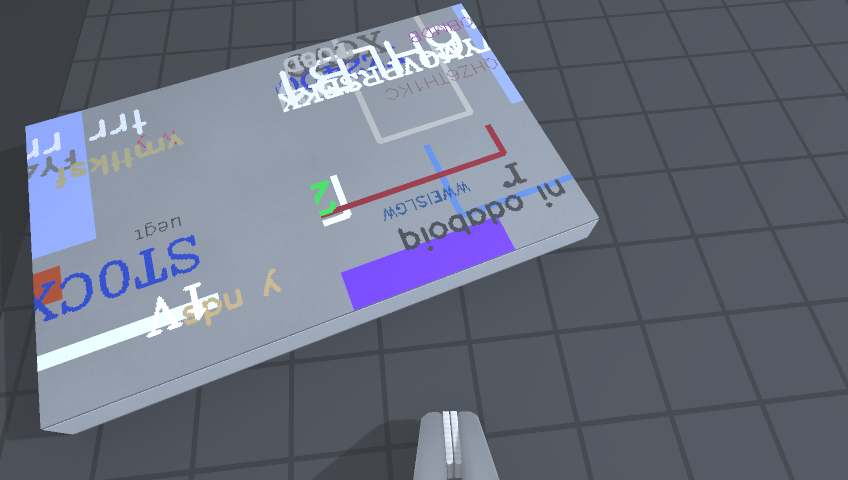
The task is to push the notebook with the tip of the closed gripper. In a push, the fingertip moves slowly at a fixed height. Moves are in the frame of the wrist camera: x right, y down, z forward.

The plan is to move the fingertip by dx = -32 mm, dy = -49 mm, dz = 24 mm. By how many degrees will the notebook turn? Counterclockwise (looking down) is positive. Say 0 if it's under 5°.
0
